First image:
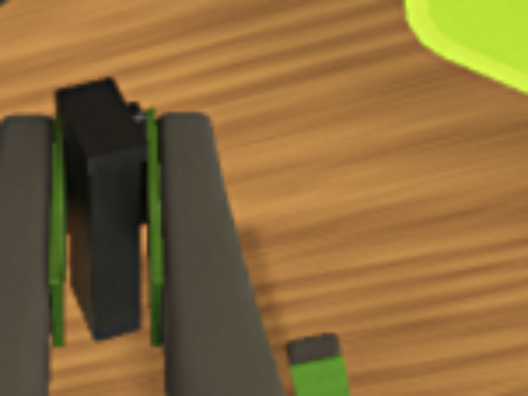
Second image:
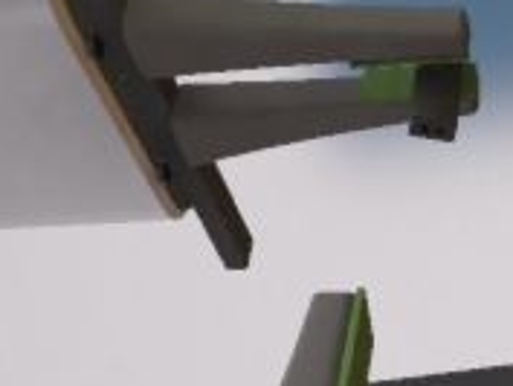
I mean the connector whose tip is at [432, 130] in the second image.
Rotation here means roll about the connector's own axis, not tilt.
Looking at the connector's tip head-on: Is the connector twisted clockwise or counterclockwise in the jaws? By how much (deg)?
Clockwise, 19 degrees

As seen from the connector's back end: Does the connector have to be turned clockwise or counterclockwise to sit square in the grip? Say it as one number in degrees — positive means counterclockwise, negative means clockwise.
-19

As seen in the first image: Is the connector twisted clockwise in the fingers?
No
